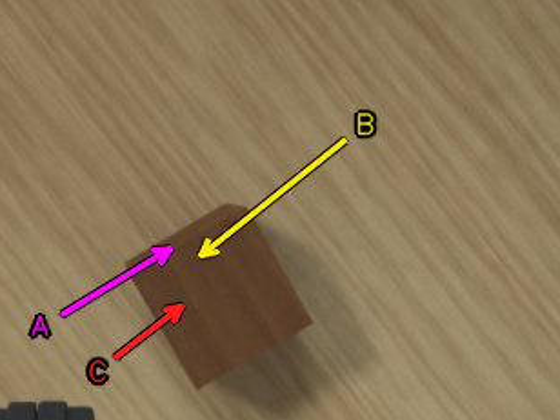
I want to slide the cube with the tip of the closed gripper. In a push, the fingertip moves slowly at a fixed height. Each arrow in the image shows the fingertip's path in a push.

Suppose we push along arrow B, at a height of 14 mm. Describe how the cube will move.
It slides, and turns counterclockwise by about 40° (seen from above).
